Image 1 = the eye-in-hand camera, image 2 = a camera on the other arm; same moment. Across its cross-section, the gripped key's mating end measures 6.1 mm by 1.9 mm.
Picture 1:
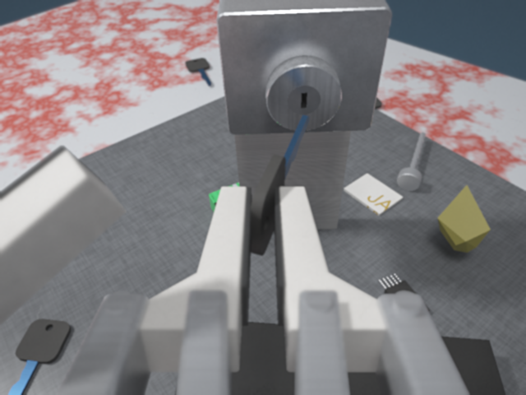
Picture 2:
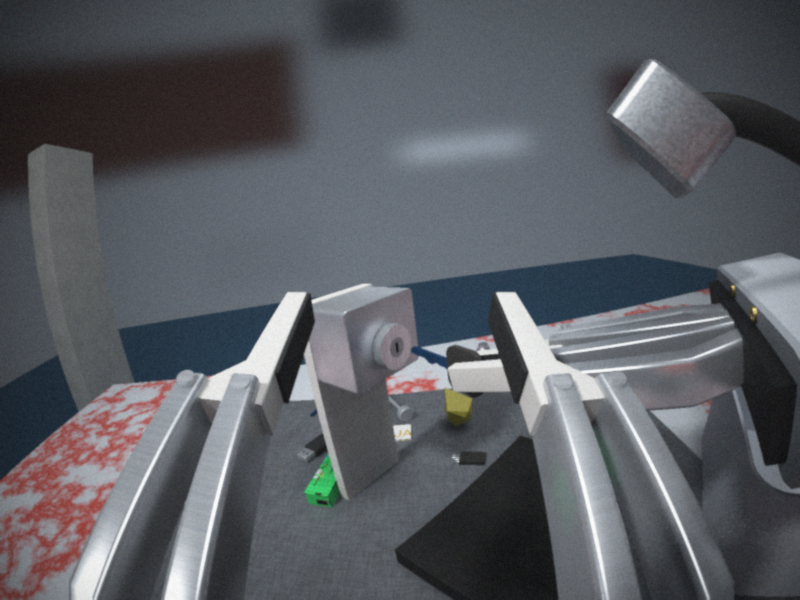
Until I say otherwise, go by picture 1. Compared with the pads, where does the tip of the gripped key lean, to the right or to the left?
right

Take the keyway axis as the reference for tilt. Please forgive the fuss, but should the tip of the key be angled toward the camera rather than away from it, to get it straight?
Yes

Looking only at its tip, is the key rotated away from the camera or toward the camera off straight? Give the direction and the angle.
Away from the camera, 5°

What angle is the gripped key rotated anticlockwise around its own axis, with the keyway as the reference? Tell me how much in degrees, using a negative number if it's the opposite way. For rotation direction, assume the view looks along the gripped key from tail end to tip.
-2

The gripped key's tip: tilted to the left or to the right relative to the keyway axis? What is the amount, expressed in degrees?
right, 18°

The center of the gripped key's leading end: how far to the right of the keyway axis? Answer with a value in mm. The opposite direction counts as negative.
0.0
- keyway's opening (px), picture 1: (304, 100)
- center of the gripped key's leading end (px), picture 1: (306, 118)
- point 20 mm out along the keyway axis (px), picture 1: (309, 133)
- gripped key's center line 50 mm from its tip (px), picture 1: (261, 220)
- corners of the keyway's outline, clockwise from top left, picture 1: (301, 92), (307, 92), (306, 107), (300, 108)
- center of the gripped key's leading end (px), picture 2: (412, 350)
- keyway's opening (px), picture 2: (397, 347)
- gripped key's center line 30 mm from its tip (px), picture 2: (445, 363)
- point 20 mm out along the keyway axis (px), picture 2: (424, 352)
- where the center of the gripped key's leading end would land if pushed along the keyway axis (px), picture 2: (397, 347)
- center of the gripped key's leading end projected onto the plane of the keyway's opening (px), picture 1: (304, 100)
